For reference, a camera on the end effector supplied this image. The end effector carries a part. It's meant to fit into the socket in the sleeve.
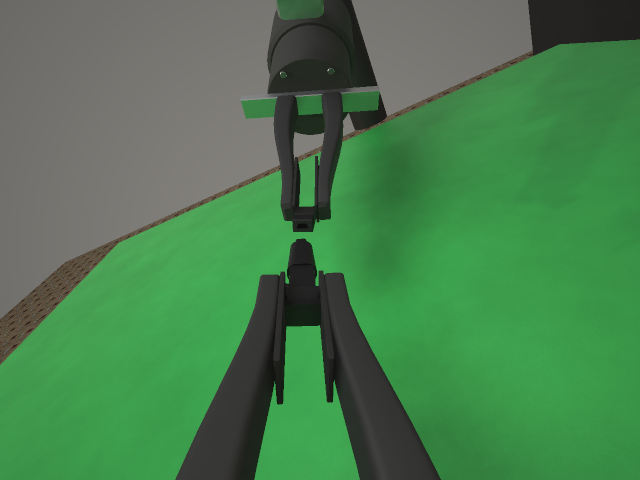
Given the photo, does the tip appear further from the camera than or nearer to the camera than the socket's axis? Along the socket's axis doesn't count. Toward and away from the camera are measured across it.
Nearer
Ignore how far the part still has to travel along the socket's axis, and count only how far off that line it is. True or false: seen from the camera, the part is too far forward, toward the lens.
True
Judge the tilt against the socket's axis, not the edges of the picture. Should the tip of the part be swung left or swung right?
It should be swung right.
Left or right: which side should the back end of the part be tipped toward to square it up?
Left
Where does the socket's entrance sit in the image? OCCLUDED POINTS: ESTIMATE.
(302, 226)
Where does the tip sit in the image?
(301, 241)
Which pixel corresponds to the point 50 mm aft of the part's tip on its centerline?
(302, 309)
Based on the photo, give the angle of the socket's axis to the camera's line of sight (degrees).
23 degrees
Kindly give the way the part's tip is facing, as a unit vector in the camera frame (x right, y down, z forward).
[-0.04, -0.46, 0.89]
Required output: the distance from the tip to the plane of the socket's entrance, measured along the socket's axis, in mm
25.7 mm
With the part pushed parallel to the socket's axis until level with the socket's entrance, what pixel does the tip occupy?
(307, 221)
